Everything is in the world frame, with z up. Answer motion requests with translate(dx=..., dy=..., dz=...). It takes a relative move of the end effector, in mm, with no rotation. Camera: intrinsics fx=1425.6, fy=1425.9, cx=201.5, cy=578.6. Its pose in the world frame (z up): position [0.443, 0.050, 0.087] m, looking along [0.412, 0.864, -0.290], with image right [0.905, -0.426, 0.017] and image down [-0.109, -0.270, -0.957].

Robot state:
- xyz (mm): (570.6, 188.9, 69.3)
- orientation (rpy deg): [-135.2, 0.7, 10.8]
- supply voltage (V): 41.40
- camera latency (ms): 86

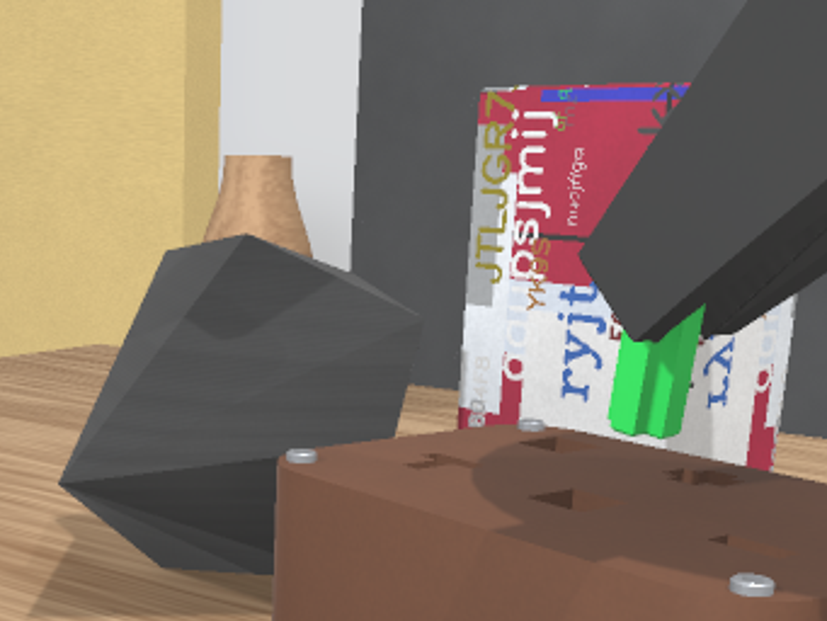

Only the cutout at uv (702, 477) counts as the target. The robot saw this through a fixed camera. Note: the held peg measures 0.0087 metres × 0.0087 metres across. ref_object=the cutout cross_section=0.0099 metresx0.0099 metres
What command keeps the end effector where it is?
translate(dx=0.0, dy=0.0, dz=0.0)
